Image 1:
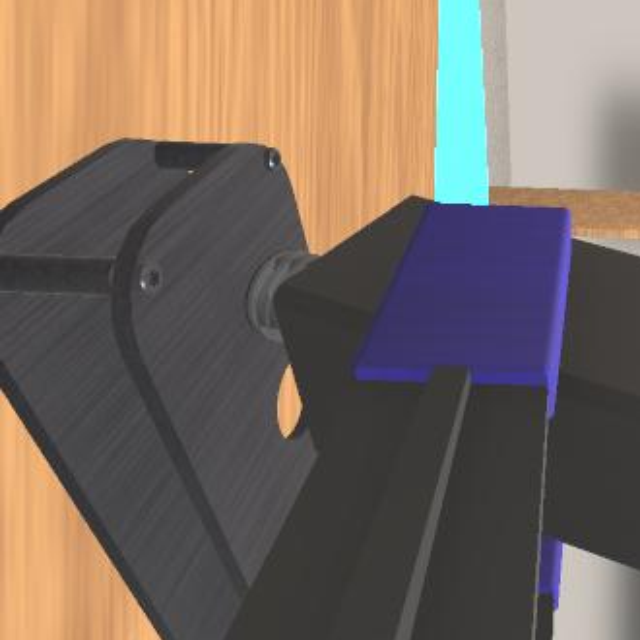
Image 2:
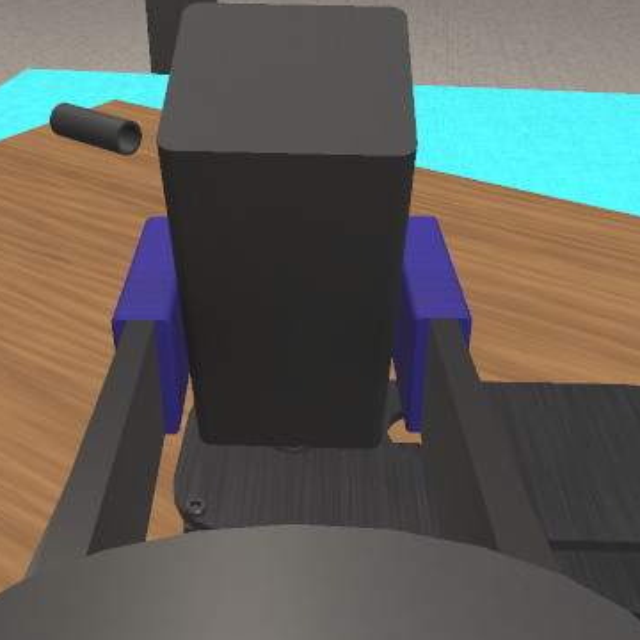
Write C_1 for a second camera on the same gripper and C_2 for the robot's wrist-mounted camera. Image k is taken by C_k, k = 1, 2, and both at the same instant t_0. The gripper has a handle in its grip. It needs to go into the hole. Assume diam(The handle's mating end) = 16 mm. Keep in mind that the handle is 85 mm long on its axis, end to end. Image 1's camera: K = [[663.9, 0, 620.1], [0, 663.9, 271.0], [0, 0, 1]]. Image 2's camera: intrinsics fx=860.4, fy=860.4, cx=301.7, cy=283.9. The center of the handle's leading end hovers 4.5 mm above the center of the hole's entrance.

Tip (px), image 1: (280, 292)
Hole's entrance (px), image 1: (298, 397)
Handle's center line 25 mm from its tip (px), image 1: (405, 331)
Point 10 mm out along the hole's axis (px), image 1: (349, 399)
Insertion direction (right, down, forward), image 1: [-1.00, -0.04, -0.03]
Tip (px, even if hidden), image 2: (293, 420)
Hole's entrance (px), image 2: (427, 430)
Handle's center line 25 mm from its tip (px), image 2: (293, 348)
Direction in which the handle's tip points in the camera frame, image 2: [0.00, 0.64, 0.77]
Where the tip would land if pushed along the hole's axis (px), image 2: (293, 437)
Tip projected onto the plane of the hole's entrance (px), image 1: (254, 291)
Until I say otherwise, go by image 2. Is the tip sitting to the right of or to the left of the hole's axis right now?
Left
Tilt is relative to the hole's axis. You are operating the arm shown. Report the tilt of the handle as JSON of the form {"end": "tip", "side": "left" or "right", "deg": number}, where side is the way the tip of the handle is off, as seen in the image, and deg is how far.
{"end": "tip", "side": "left", "deg": 2}
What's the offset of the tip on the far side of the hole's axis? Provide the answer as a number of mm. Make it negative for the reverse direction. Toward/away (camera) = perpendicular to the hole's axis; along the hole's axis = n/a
-4.7
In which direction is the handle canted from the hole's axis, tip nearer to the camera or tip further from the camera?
Further
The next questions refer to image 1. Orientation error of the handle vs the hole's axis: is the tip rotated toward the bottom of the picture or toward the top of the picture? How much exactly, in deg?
14° up
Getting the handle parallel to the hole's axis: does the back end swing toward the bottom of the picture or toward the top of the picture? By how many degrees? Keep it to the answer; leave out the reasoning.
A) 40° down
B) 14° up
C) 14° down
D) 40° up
B
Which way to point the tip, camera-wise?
Toward the camera.
